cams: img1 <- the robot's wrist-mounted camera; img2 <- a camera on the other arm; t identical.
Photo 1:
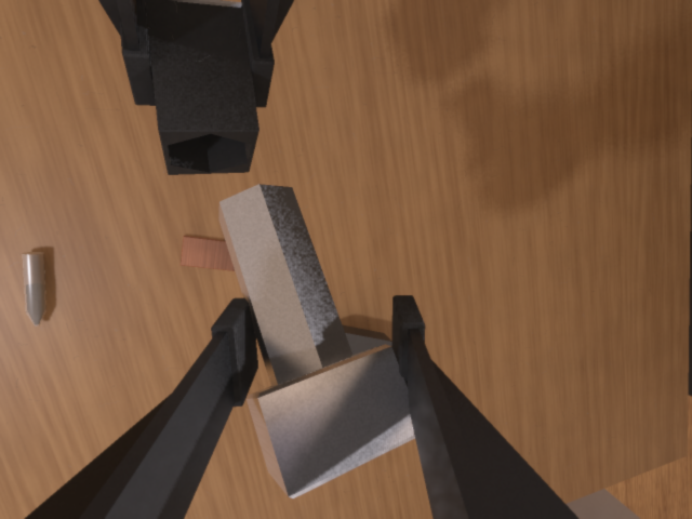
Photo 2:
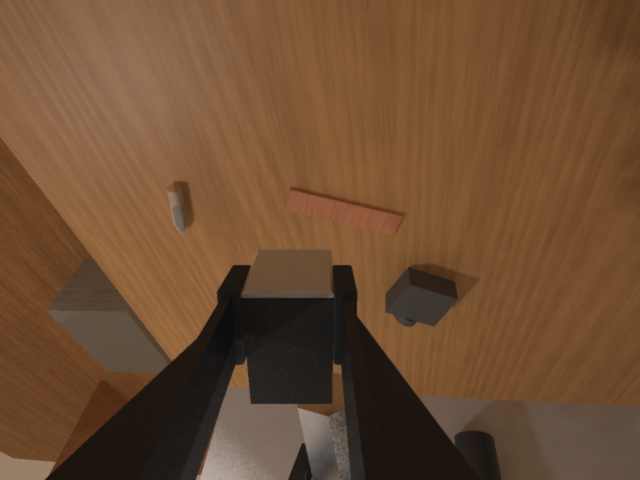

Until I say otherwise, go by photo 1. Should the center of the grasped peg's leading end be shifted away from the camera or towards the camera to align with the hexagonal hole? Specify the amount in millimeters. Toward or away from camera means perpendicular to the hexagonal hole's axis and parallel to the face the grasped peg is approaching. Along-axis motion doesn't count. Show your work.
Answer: Photo 1: tip at [255, 203], hexagonal hole at [210, 155]
Photo 2: tip at [327, 391], hexagonal hole at [294, 372]
Let g be the gap along the axis, d the offset away from photo 1's camera, and s the offset to the right in photo 1
s ≈ 11.2 mm
In photo 1 it looks 15.2 mm out along the axis: 0.91 g + 0.42 d - 0.02 s = 15.2
In photo 2 it looks 7.6 mm out along the axis: 0.75 g - 0.65 d + 0.13 s = 7.6
Solving: g = 13.9 mm, d = 6.6 mm
=> Towards, 6.6 mm

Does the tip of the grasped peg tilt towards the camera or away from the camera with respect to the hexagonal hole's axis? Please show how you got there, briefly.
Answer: If it were straight, the grasped peg would be seen about 72° from end-on
It's seen about 67° from end-on
Its back end leans 72 - 67 = 5° towards the camera, so its tip points away from the camera
=> Away

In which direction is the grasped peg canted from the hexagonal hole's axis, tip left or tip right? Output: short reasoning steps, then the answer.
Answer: Tip at [255, 203]
50 mm back along its center line: [307, 358]
If it were straight, that would be at [277, 366]
The difference has a component of 29.9 px right
At about 3.48 px/mm, that's 29.9 / 3.48 = 8.6 mm
Its back end leans asin(8.6 / 50) = 10° that way, so its tip points left
=> Left
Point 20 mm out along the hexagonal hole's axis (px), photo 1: [218, 219]
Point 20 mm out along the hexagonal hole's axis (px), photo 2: [295, 415]
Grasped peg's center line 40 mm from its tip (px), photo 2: [343, 474]
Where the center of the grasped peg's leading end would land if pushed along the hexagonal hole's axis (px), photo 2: [328, 362]
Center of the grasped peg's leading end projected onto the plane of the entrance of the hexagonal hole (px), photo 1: [249, 161]

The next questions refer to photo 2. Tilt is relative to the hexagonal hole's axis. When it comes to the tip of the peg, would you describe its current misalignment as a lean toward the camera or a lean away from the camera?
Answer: Away

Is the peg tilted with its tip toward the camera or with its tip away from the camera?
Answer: It's tilted 7° with its tip away from the camera.
